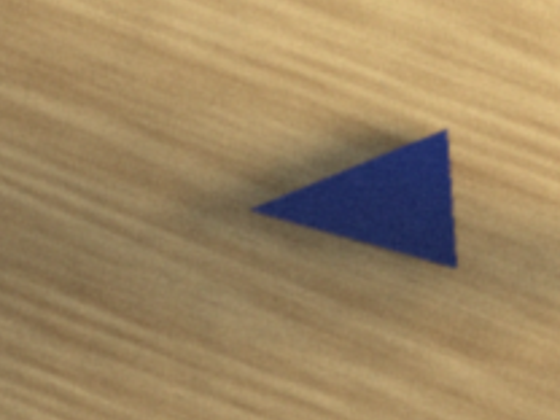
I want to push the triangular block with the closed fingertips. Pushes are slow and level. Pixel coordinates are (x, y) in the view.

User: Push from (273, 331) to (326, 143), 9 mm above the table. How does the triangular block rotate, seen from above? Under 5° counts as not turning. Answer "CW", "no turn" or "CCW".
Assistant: CW

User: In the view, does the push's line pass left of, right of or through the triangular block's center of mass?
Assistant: Left of it

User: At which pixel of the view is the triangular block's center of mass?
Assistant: (384, 203)

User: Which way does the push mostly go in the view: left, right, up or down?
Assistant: up
